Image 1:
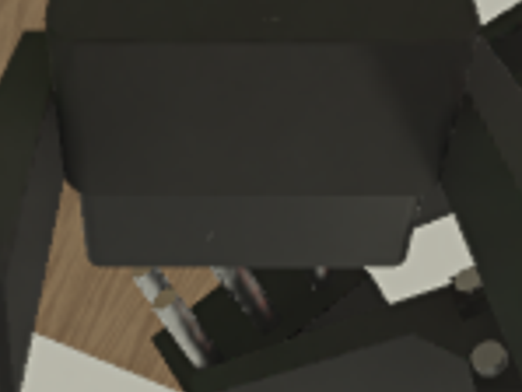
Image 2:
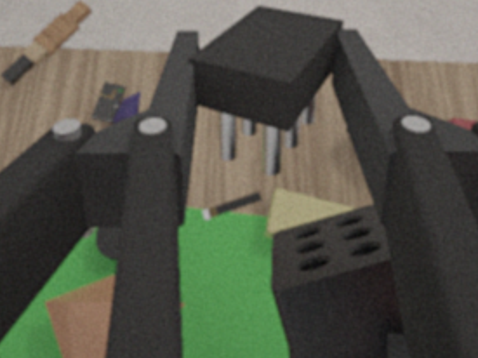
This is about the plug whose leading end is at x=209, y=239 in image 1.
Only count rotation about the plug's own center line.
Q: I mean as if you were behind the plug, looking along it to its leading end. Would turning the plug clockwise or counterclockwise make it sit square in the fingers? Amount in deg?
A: 27.9 deg counterclockwise
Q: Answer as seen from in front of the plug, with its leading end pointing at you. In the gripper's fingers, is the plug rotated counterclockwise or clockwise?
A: Counterclockwise
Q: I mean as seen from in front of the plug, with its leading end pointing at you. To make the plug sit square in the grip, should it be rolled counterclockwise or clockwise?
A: Clockwise
